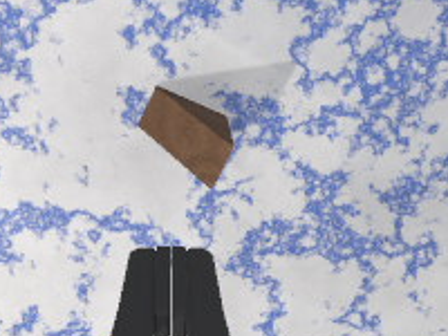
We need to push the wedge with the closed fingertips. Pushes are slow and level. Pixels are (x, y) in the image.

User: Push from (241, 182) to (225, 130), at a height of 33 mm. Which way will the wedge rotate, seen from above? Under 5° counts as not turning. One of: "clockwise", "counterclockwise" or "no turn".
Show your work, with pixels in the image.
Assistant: In the image, it goes mostly up.
The center of mass is at (193, 134). Projected to the push's height, it's at (194, 149).
The push's line passes right of the center of mass.
Pushing up, right of the center of mass, turns it counterclockwise.
Answer: counterclockwise
